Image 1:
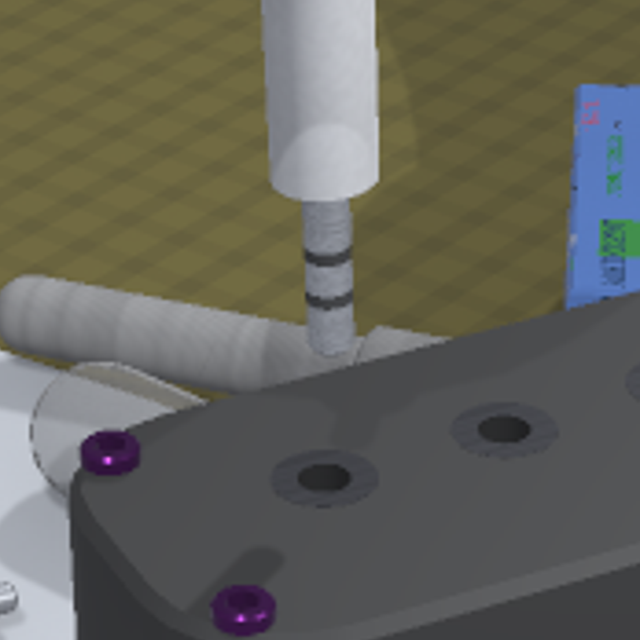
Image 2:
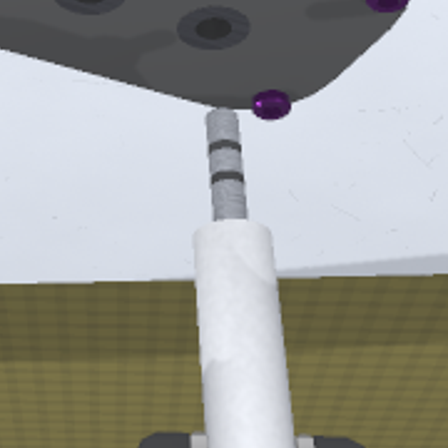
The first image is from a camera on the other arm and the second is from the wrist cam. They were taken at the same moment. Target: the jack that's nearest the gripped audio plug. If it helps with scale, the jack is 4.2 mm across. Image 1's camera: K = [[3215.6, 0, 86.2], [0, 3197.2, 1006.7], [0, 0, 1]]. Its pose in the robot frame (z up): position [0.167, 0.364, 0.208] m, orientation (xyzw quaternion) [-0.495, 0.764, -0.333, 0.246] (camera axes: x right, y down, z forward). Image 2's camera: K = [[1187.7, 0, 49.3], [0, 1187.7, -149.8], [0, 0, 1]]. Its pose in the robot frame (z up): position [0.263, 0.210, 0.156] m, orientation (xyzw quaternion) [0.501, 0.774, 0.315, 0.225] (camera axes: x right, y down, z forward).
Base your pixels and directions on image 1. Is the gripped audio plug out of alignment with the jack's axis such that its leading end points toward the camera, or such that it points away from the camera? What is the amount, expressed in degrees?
1 degree toward

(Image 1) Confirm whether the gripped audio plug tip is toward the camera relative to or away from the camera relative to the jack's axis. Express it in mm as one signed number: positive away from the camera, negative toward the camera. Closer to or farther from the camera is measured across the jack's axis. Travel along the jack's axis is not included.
0
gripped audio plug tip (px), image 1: (331, 348)
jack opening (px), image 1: (324, 478)
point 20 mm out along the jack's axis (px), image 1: (325, 245)
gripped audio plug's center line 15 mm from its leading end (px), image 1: (324, 163)
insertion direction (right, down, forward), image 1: [0.05, 0.75, 0.66]
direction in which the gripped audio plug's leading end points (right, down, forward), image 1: [0.08, 0.76, 0.64]
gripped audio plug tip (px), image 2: (221, 112)
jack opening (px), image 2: (213, 28)
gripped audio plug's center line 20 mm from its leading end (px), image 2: (237, 295)
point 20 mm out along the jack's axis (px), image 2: (226, 186)
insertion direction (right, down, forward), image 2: [0.03, -0.71, 0.70]
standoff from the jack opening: 12 mm
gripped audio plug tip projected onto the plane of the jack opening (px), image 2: (214, 25)
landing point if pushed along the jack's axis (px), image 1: (331, 481)
